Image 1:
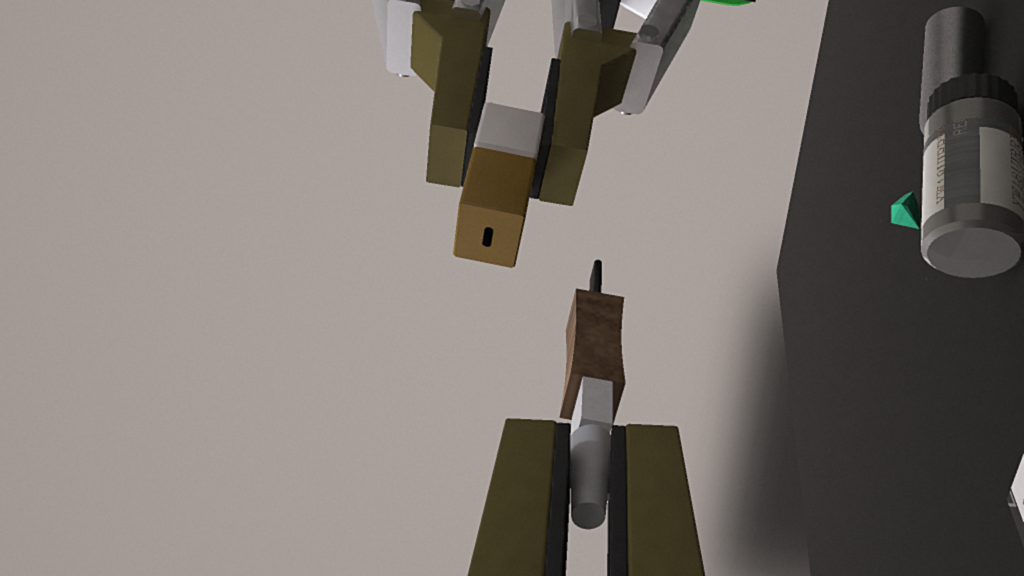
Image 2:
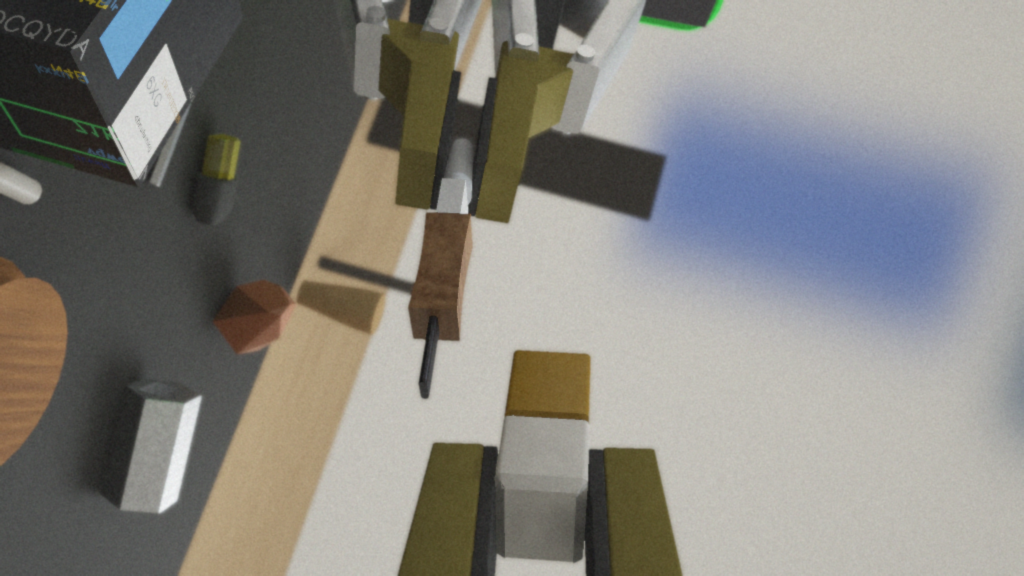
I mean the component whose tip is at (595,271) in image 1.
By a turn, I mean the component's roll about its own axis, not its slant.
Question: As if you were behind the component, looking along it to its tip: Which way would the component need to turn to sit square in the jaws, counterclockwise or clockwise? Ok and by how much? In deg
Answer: counterclockwise, 10°
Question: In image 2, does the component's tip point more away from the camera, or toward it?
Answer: toward
